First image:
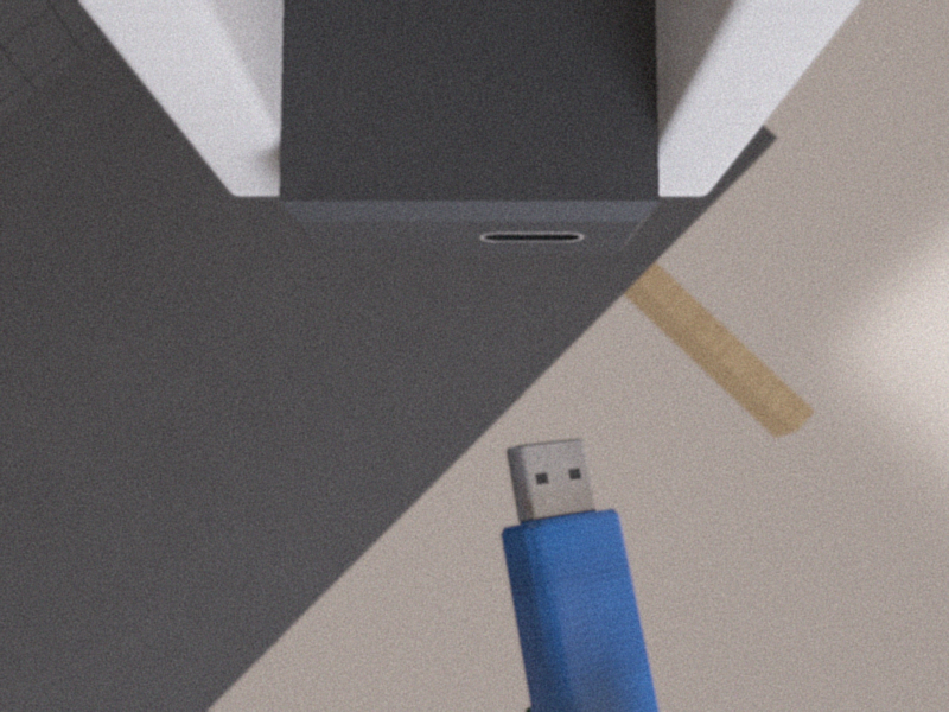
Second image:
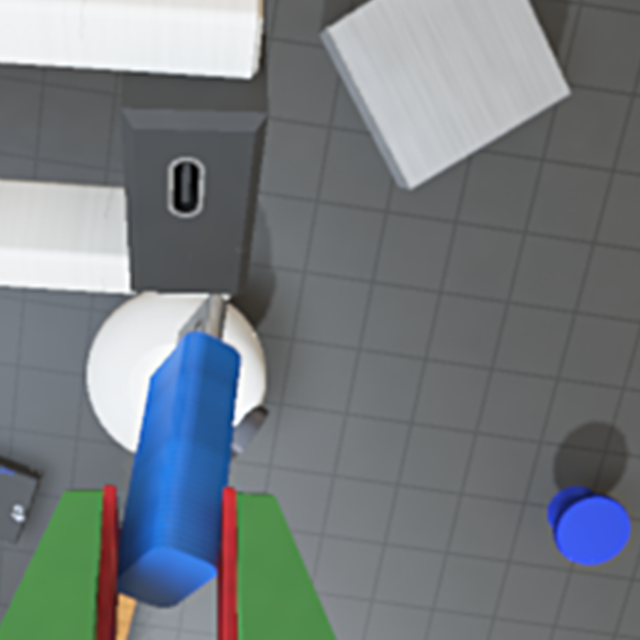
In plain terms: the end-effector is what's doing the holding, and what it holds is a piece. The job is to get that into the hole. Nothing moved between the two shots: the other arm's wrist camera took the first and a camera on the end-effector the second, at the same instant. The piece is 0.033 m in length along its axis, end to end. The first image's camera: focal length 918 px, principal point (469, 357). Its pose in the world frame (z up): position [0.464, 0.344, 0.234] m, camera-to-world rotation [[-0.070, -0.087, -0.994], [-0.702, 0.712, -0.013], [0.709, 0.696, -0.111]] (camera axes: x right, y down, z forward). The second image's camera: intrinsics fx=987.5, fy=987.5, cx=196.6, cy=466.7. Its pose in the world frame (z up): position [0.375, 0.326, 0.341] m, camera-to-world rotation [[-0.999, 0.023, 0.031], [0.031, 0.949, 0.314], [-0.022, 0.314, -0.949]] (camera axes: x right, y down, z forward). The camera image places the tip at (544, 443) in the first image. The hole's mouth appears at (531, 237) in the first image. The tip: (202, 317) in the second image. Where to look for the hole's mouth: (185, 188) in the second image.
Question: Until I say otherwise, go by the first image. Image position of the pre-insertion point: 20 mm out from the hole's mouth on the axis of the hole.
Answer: (533, 451)

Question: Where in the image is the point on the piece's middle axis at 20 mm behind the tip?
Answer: (586, 663)

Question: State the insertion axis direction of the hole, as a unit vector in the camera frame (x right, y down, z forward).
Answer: [0.00, -1.00, 0.10]

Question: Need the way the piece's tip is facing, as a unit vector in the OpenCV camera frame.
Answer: [-0.17, -0.96, 0.21]

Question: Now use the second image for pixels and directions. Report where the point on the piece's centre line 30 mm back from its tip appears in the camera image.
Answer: (166, 554)

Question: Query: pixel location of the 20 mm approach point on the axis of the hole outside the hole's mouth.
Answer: (184, 329)

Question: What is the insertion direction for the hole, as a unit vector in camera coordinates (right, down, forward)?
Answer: [0.01, -0.90, 0.44]

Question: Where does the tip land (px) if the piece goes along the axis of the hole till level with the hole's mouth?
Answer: (202, 181)

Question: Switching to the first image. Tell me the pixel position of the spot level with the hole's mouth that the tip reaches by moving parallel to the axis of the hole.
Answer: (543, 241)

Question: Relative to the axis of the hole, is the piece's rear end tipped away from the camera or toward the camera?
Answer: toward

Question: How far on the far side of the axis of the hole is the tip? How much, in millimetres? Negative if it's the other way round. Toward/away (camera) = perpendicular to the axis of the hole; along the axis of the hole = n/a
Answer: +2.0

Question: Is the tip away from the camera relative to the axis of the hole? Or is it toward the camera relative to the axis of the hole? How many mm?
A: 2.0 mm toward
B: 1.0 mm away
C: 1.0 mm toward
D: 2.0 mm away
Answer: D

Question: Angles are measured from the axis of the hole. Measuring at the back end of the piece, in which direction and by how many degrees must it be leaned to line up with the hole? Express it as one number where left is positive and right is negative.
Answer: +10.2°

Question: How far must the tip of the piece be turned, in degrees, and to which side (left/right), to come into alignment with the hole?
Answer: 10.2 degrees, right

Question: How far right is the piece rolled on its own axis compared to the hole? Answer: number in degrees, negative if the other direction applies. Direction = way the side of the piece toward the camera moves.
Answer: +27.6

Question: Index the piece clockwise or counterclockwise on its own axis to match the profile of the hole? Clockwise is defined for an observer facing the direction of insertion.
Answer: counterclockwise

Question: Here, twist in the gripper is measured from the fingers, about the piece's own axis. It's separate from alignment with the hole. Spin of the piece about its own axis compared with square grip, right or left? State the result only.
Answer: right
